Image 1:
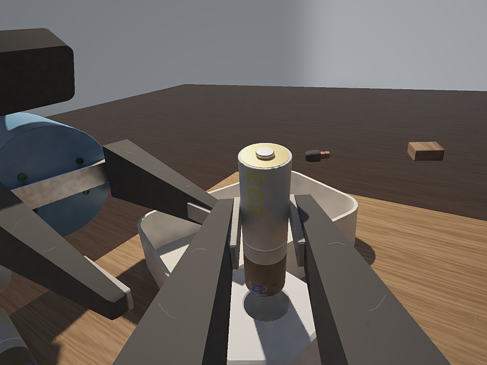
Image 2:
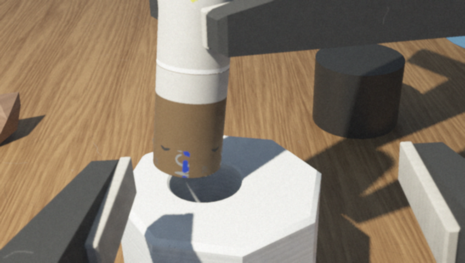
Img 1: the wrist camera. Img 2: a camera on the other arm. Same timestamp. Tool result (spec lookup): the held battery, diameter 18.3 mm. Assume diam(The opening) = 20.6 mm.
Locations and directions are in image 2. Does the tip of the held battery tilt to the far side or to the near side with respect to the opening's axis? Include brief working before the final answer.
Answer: Tip at [187, 163]
30 mm back along its center line: [193, 55]
If it were straight, that would be at [179, 59]
The difference has a component of 5.5 px to the far side
At about 1.55 px/mm, that's 5.5 / 1.55 = 3.5 mm
Its rear end leans asin(3.5 / 30) = 7° that way, so its tip points to the near side
So: near side
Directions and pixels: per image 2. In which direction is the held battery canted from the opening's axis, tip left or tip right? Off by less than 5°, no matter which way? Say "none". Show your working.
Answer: Tip at [187, 163]
30 mm back along its center line: [193, 55]
If it were straight, that would be at [179, 59]
The difference has a component of 14.6 px right
At about 4.07 px/mm, that's 14.6 / 4.07 = 3.6 mm
Its rear end leans asin(3.6 / 30) = 7° that way, so its tip points left
So: left
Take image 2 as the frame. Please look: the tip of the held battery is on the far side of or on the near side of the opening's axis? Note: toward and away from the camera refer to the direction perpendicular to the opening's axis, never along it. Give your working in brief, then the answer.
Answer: Image 2: tip at [187, 163], opening at [205, 179]
Image 1: tip at [264, 280], opening at [266, 301]
Let g be the gap along the axis, d the offset away from image 2's camera, and s the offset to the right in image 2
s ≈ -4.8 mm
In image 2 it looks 4.6 mm out along the axis: 0.83 g + 0.56 d + 0.01 s = 4.6
In image 1 it looks 0.0 mm across the axis (right is positive): 0.86 d - 0.51 s = 0.0
Solving: g = 7.5 mm, d = -2.8 mm
So: near side
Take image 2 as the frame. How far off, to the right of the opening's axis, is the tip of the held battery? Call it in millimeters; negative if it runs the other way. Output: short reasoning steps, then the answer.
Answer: Tip at [187, 163], opening at [205, 179]
Gap along the axis ≈ 7.6 mm
Pushed straight in, it lands at [188, 186]
Its miss has a component of 17.4 px left
Scale that way ≈ 3.61 px/mm
Offset = 17.4 / 3.61 = 4.8 mm
So: -4.8
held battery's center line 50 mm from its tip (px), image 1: [264, 190]
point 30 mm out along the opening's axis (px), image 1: [262, 247]
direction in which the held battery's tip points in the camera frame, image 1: [0.03, 0.82, 0.57]
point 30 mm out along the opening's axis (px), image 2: [200, 82]
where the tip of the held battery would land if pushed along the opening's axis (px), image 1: [265, 292]
